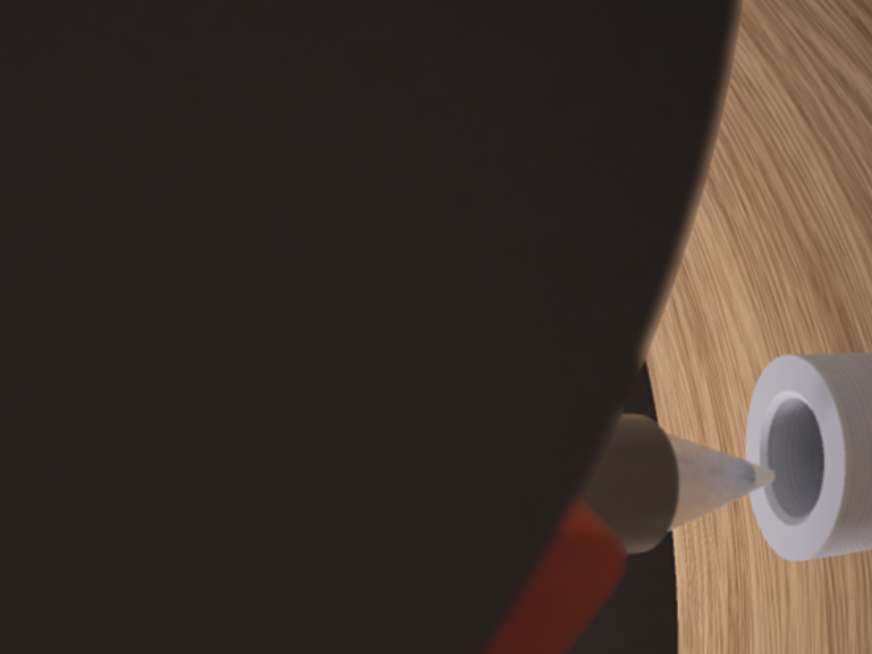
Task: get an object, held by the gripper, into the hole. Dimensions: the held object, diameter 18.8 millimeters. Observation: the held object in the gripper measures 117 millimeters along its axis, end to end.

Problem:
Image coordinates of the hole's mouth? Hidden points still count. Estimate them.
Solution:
(789, 458)

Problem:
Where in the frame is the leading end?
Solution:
(771, 476)

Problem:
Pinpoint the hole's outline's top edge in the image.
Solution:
(784, 398)

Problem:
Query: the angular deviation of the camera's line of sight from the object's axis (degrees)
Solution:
37

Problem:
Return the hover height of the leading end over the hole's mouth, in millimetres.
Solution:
6.9

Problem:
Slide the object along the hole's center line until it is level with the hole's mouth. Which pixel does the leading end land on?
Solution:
(801, 473)

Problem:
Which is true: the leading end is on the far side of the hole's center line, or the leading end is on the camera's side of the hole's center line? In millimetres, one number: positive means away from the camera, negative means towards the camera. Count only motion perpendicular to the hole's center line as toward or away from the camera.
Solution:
-4.0

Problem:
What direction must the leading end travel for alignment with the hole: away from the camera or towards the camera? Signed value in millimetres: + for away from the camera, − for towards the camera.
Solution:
4.0

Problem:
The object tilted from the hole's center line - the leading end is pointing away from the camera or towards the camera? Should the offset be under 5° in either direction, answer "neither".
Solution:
away

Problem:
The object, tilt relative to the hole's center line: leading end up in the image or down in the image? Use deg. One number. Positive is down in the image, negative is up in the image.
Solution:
1
